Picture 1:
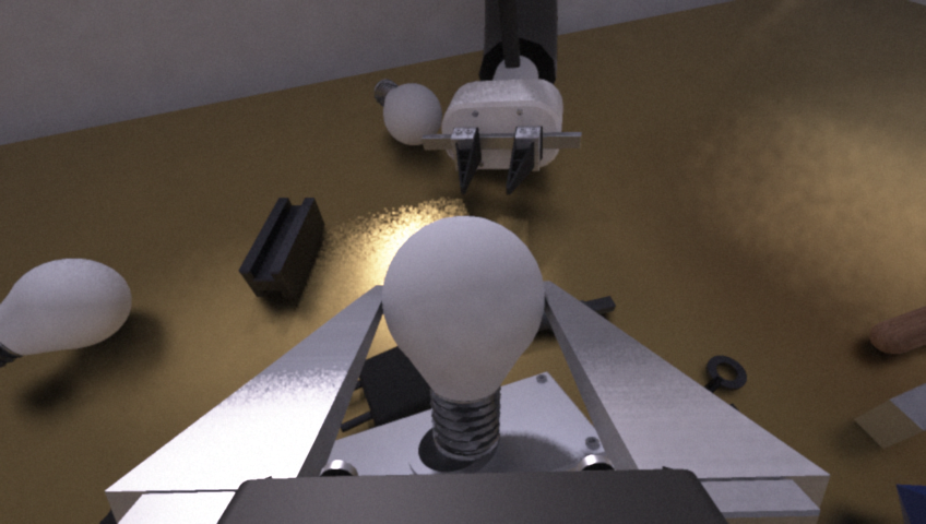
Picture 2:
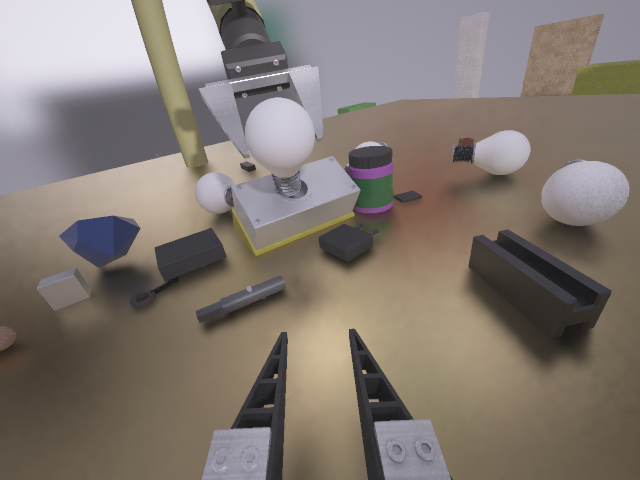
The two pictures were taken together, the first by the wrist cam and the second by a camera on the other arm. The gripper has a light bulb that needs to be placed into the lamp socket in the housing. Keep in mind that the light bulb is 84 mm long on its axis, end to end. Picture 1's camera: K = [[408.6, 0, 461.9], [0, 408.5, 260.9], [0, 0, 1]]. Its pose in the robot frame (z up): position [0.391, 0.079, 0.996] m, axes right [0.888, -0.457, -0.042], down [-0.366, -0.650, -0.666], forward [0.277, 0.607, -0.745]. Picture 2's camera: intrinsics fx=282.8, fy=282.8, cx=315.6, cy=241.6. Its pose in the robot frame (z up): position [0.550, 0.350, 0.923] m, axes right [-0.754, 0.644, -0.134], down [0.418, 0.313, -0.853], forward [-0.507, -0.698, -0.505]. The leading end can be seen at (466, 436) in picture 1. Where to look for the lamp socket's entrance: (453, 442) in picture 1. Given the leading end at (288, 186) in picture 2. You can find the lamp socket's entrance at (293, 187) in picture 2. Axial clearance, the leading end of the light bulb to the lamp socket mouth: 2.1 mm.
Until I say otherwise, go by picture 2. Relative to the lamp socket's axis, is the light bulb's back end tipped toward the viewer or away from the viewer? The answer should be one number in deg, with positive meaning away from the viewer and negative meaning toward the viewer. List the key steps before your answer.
Leading end at (288, 186)
50 mm back along its center line: (281, 144)
If it were straight, that would be at (292, 143)
The difference has a component of 2.1 px toward the viewer
At about 0.82 px/mm, that's 2.1 / 0.82 = 2.6 mm
Its back end leans asin(2.6 / 50) = 3° that way, so its leading end points away from the viewer
Answer: -3
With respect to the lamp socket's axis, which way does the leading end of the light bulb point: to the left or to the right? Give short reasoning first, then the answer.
Leading end at (288, 186)
50 mm back along its center line: (281, 144)
If it were straight, that would be at (292, 143)
The difference has a component of 10.2 px to the left
At about 1.26 px/mm, that's 10.2 / 1.26 = 8.1 mm
Its back end leans asin(8.1 / 50) = 9° that way, so its leading end points to the right
Answer: right
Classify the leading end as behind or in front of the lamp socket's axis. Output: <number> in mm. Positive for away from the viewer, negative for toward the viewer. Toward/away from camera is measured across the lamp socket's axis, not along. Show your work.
Picture 2: leading end at (288, 186), lamp socket at (293, 187)
Picture 1: leading end at (466, 436), lamp socket at (453, 442)
Let g be the gap along the axis, d the offset away from picture 2's camera, and s the offset to the right in picture 2
s ≈ -5.4 mm
In picture 2 it looks 0.4 mm out along the axis: 0.69 g + 0.72 d + 0.01 s = 0.4
In picture 1 it looks 0.7 mm out along the axis: 0.75 g - 0.57 d + 0.32 s = 0.7
Solving: g = 2.2 mm, d = -1.4 mm
Answer: -1.4
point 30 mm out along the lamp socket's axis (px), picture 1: (436, 376)
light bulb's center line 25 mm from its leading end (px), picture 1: (465, 380)
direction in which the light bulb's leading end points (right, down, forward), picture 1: [0.02, 0.95, 0.32]
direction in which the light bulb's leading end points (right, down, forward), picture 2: [0.02, 0.50, 0.86]
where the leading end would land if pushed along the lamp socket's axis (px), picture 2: (287, 188)
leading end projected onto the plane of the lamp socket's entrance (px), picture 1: (467, 441)
